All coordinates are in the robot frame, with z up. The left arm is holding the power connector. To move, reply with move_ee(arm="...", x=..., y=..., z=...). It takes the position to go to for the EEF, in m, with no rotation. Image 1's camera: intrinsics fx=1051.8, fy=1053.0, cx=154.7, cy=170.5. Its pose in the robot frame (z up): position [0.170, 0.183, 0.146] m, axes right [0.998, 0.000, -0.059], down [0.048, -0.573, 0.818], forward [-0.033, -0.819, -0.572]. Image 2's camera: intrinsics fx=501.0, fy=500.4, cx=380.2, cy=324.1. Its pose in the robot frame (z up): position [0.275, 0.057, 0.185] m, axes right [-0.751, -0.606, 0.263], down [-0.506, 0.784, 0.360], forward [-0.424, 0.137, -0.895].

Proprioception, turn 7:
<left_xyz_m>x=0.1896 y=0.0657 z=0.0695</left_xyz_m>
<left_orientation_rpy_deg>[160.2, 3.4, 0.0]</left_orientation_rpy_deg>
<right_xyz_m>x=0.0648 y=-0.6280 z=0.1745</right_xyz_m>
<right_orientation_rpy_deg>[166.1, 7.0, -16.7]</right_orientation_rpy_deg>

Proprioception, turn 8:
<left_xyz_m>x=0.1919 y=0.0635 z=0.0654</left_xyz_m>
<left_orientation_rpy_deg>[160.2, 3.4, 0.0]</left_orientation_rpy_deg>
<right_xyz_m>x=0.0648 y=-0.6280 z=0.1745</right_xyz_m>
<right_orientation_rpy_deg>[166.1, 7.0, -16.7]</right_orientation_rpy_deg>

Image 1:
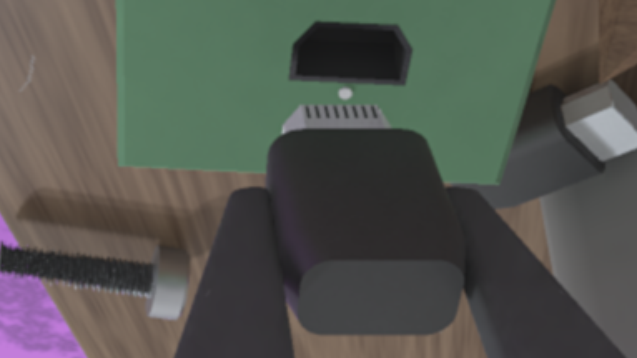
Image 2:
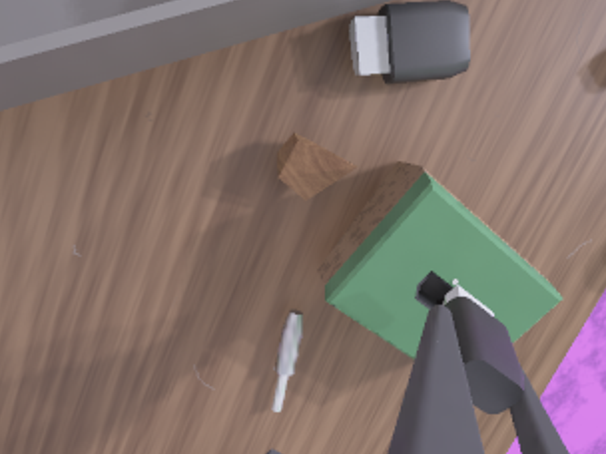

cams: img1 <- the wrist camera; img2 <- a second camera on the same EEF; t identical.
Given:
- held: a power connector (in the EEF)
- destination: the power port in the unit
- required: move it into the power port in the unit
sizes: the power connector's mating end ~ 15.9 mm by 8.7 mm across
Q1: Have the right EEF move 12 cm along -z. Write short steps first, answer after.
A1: Now at x=0.0648 y=-0.6280 z=0.1745
Move by x=0.0000 y=0.0000 z=-0.1200
x: 0.0648 + 0.0000 = 0.0648
y: -0.6280 + 0.0000 = -0.6280
z: 0.1745 - 0.1200 = 0.0545
So: move_ee(arm="right", x=0.0648, y=-0.6280, z=0.0545)
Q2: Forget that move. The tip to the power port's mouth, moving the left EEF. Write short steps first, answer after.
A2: Now at x=0.1919 y=0.0635 z=0.0654
Move by x=0.0025 y=0.0027 z=-0.0127
x: 0.1919 + 0.0025 = 0.1944
y: 0.0635 + 0.0027 = 0.0662
z: 0.0654 - 0.0127 = 0.0527
So: move_ee(arm="left", x=0.1944, y=0.0662, z=0.0527)
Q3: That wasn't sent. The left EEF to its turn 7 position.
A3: move_ee(arm="left", x=0.1896, y=0.0657, z=0.0695)
